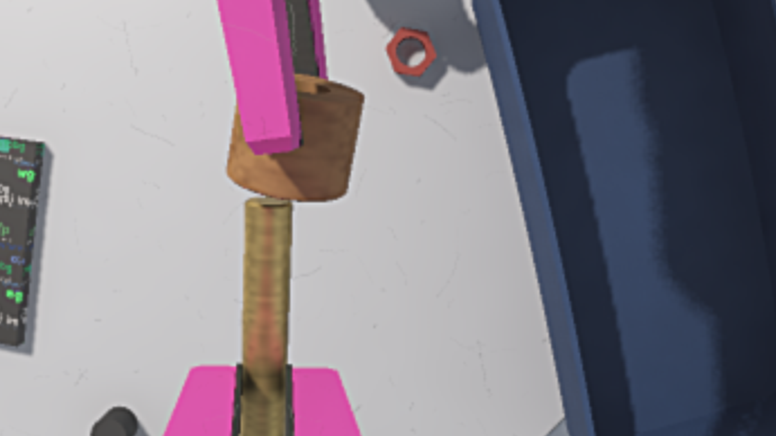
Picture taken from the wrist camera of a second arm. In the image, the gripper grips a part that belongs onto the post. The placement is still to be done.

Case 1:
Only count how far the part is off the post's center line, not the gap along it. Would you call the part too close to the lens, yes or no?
Yes
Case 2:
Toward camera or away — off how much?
3 mm toward the camera.
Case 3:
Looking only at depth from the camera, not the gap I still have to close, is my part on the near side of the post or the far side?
It's on the near side.
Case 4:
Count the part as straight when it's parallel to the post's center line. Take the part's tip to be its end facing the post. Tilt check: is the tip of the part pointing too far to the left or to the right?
left
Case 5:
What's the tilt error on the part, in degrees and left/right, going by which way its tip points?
7° left
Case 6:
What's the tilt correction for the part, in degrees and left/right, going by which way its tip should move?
7° right
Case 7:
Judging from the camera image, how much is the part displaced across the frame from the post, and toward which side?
2 mm toward the right
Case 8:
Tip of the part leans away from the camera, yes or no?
Yes
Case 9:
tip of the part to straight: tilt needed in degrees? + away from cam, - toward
-7°
